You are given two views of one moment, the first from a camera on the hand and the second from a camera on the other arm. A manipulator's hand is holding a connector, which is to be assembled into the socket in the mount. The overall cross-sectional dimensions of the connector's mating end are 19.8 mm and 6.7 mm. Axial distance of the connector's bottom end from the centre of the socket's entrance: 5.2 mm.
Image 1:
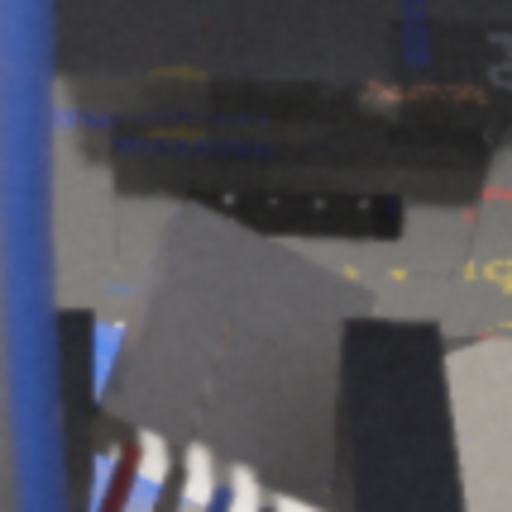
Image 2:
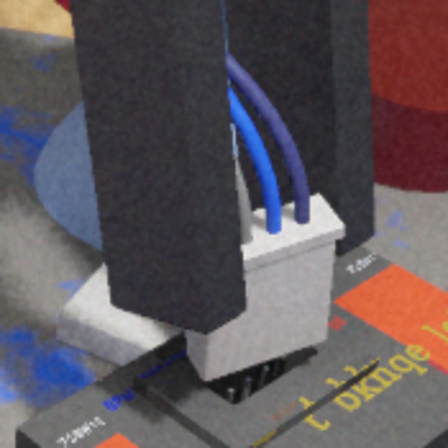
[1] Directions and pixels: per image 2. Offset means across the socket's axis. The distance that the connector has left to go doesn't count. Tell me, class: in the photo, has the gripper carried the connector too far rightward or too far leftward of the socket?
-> It has carried it too far leftward.
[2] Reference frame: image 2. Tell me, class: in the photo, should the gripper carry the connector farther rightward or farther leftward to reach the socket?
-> It should carry it farther rightward.
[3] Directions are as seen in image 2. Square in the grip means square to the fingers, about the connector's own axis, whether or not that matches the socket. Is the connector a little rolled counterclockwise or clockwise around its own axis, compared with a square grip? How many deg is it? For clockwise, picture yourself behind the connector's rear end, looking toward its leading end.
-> 24 degrees clockwise
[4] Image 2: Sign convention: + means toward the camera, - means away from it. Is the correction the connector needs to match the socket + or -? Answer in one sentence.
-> The correction is -.
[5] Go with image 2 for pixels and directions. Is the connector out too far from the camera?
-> No
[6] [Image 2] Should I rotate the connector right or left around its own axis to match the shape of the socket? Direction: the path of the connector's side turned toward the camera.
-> right
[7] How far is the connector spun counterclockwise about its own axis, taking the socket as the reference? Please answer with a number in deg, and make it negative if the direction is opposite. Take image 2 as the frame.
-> -24
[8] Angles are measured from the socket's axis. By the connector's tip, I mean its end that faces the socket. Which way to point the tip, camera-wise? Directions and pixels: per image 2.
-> Toward the camera.
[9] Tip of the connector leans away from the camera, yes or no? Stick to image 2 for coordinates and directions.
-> Yes
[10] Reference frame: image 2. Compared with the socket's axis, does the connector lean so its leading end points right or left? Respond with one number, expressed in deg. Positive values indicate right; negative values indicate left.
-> +7
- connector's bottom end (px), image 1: x=269, y=261
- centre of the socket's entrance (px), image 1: x=296, y=215
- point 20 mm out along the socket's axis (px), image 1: x=296, y=406
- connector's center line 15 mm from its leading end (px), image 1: x=225, y=401
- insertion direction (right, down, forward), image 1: [0.02, -0.74, 0.67]
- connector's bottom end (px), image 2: x=256, y=346
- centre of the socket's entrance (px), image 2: x=259, y=366
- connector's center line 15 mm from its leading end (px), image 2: x=258, y=275
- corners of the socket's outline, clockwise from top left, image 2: x=197, y=380, x=283, y=328, x=320, y=351, x=234, y=406
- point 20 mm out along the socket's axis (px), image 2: x=285, y=258
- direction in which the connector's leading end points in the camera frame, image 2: [0.14, 0.63, 0.76]
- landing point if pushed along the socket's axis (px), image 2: x=249, y=372
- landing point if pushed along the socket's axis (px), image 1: x=269, y=215
